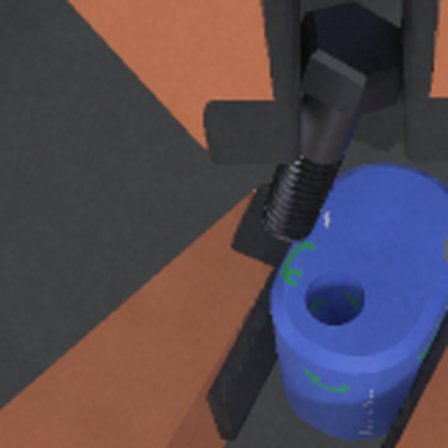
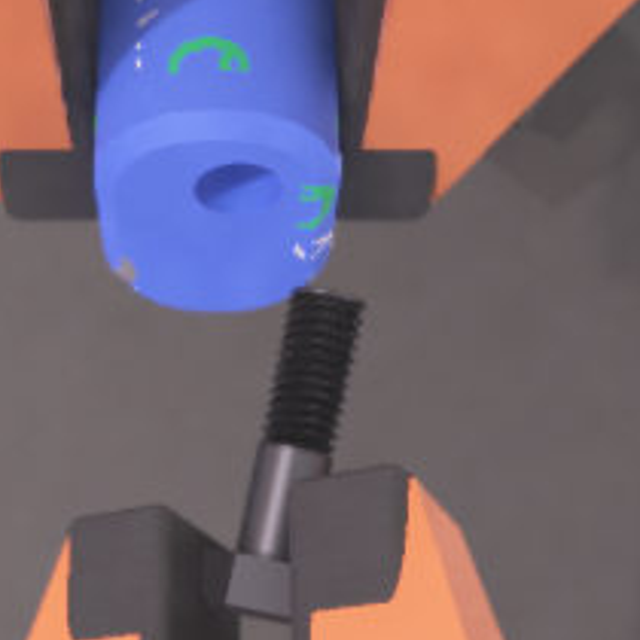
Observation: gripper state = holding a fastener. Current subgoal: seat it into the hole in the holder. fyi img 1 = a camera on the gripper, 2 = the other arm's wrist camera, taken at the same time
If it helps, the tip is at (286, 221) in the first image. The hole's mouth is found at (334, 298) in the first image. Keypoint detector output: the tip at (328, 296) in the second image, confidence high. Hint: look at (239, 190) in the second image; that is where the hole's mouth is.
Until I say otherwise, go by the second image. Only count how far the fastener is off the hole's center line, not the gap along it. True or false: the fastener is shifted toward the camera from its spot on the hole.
False
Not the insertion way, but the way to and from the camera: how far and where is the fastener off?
2.9 mm too far from the camera
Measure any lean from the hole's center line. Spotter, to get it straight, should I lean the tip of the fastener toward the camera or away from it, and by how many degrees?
Away from the camera, 17.5°
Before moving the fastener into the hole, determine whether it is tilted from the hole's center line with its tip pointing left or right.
Right
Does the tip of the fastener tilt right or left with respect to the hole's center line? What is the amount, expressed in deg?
Right, 12.9 degrees
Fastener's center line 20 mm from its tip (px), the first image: (344, 76)
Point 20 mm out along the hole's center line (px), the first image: (331, 197)
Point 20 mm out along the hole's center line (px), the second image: (240, 440)
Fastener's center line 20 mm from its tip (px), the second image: (272, 559)
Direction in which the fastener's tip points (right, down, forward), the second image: [0.21, -0.98, -0.07]
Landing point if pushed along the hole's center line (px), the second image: (326, 209)
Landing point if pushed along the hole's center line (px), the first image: (290, 256)
